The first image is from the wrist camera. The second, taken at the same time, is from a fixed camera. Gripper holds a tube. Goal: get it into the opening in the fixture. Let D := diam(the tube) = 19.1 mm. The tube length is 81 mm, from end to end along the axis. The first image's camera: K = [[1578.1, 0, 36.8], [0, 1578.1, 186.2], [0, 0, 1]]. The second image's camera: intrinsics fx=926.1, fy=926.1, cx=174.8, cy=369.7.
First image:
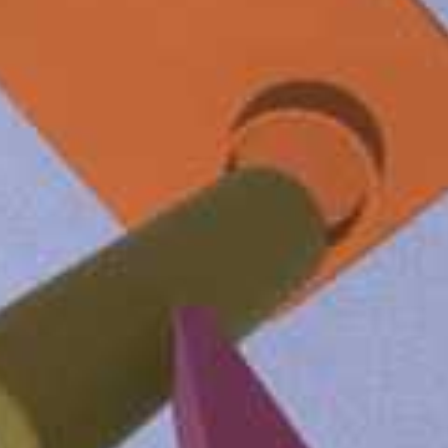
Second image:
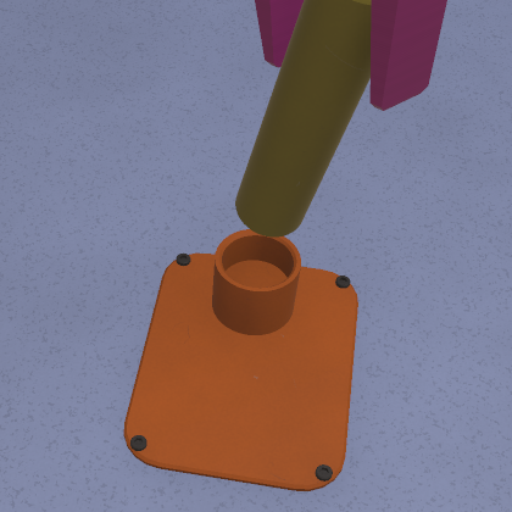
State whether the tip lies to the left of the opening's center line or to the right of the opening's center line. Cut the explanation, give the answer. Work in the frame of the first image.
Left

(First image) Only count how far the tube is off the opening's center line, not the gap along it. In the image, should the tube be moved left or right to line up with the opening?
Right

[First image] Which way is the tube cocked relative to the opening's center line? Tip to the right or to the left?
Right

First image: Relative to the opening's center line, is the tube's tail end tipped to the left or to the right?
Left

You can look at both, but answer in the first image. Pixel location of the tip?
x=261, y=233

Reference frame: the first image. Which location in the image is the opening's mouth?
x=294, y=189

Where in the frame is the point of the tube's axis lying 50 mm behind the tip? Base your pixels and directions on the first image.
x=99, y=349

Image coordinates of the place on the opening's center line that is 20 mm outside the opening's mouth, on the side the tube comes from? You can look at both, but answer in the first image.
x=281, y=230

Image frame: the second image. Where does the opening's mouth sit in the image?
x=257, y=259

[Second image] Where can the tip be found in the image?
x=269, y=207

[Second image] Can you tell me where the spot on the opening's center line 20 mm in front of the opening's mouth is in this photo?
x=263, y=208

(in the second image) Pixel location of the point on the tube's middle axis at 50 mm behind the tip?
x=322, y=79

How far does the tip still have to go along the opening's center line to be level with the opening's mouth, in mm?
22.5 mm

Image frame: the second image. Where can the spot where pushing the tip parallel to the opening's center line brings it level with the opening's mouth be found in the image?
x=262, y=264

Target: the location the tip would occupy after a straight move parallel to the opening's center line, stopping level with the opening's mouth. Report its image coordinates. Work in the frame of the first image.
x=277, y=186

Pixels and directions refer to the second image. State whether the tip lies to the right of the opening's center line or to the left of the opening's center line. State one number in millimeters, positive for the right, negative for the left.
1.6

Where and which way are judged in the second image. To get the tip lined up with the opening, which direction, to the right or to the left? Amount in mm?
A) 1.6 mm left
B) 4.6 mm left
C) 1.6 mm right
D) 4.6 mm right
A
